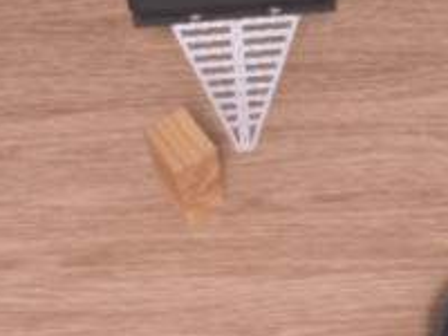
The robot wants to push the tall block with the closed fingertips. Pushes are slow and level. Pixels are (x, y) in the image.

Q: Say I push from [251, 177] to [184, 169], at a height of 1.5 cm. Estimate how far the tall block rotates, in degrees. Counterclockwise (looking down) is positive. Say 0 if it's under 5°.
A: 36
